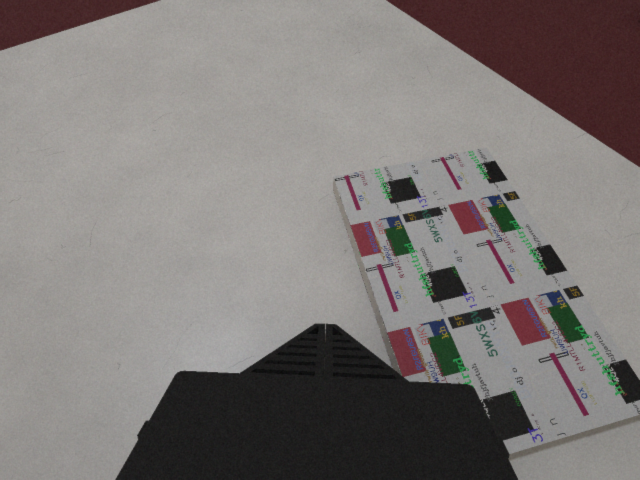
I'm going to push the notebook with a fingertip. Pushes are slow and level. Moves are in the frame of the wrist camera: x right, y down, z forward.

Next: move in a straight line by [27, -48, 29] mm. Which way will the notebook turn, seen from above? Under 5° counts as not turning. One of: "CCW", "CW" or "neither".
CW

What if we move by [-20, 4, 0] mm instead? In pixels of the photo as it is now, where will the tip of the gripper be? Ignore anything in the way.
[280, 339]
